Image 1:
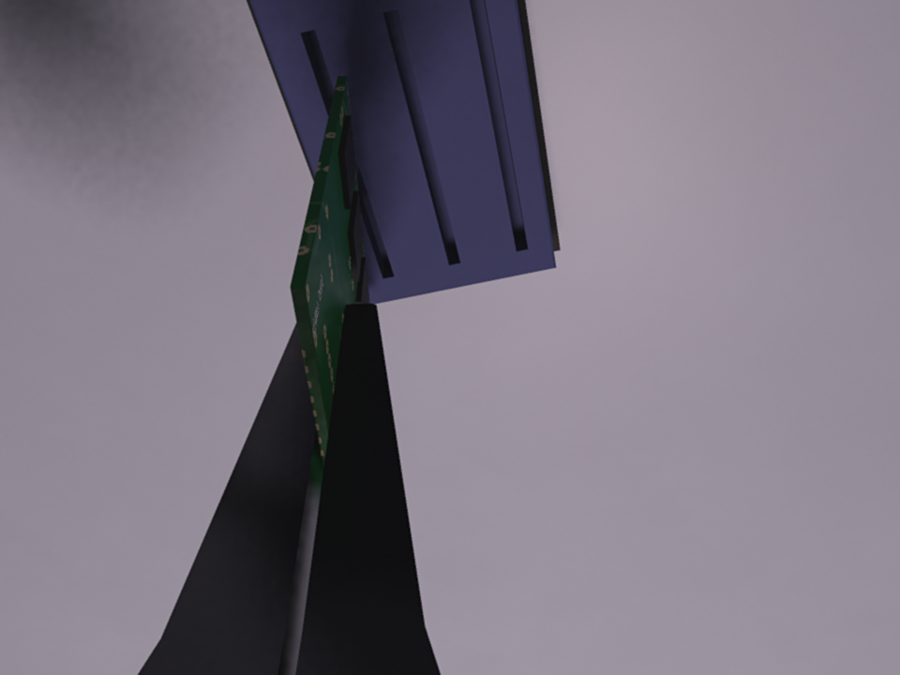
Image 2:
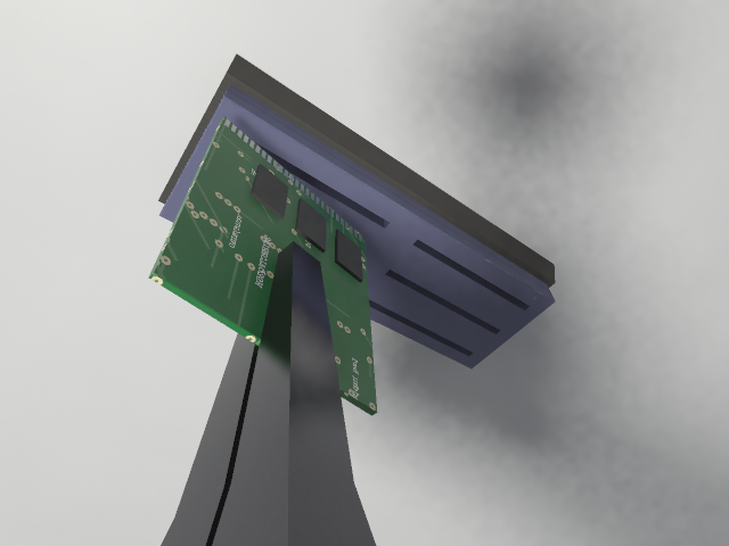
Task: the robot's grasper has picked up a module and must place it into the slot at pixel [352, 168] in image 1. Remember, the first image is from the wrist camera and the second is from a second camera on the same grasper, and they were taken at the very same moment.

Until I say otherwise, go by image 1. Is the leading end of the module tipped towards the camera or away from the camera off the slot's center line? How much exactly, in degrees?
0°
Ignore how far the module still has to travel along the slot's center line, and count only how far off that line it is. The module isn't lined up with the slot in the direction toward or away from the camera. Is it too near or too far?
Too far
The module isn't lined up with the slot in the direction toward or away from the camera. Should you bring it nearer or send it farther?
Nearer
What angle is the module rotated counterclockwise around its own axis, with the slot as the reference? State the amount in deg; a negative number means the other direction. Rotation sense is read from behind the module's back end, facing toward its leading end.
-12
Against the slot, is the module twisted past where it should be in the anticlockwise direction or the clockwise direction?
clockwise
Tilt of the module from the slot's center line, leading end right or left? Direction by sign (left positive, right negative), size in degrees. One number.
0
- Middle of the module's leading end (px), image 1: [356, 210]
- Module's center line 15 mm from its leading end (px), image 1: [351, 251]
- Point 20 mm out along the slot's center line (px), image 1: [345, 218]
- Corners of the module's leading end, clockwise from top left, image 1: [338, 79], [347, 79], [371, 314], [364, 314]
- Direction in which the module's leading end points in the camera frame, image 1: [-0.04, -0.63, 0.78]
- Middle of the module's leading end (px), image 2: [298, 183]
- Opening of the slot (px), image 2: [315, 183]
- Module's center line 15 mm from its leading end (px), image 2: [295, 211]
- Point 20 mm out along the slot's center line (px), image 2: [313, 219]
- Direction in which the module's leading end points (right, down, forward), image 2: [-0.04, -0.63, 0.78]
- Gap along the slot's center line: 7 mm
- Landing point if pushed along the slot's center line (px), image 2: [300, 172]
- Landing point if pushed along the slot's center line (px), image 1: [358, 194]
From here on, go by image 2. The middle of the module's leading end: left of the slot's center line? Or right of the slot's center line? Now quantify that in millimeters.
5 mm left
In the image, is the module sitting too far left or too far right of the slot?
Left
